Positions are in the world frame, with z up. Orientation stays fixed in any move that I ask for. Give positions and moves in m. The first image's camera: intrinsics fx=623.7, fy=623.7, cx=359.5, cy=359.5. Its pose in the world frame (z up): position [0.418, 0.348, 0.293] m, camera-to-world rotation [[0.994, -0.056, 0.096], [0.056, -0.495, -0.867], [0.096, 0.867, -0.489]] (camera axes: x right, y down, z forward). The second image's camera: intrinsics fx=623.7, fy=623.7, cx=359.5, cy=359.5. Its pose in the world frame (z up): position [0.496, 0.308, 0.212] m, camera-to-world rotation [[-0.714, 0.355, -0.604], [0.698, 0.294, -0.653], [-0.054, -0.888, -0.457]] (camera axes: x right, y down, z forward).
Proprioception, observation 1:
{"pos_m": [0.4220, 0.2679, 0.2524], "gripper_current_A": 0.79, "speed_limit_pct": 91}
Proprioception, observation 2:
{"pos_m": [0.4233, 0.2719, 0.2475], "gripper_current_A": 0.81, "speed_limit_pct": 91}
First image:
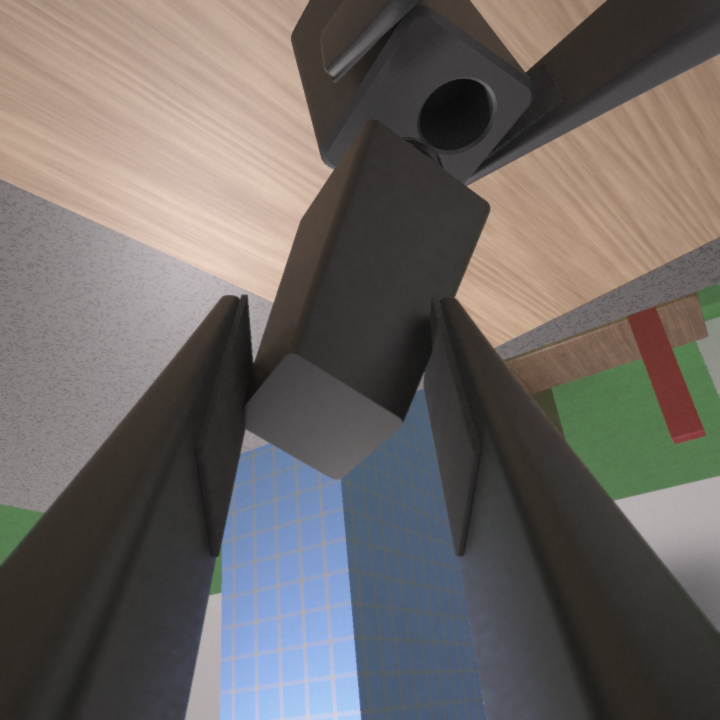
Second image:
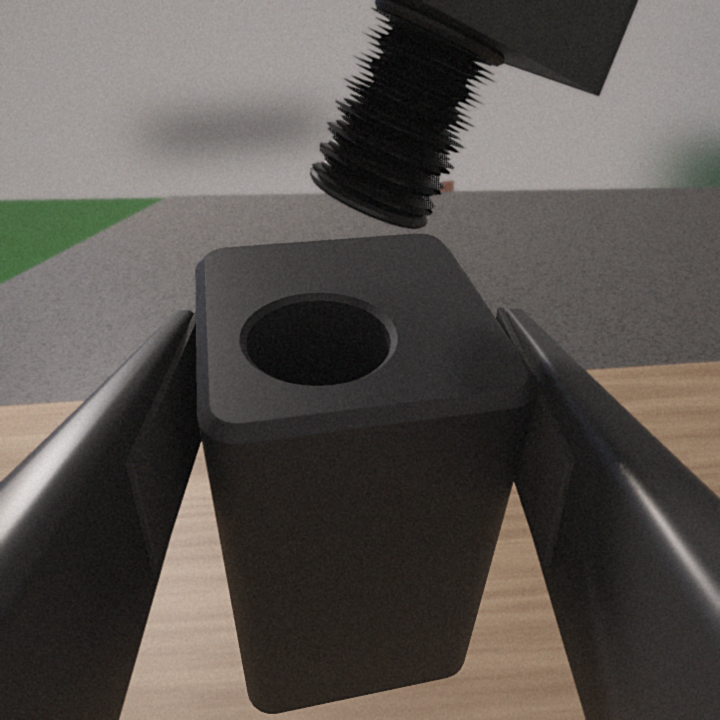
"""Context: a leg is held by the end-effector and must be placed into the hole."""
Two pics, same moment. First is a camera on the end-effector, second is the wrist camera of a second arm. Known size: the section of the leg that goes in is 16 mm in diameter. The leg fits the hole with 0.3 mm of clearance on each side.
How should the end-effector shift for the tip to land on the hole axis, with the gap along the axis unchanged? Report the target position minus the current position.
[0.0130, 0.0055, -0.0021]

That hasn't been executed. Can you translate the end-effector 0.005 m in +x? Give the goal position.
[0.4283, 0.2719, 0.2475]

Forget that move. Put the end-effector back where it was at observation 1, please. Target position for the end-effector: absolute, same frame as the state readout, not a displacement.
[0.4220, 0.2679, 0.2524]
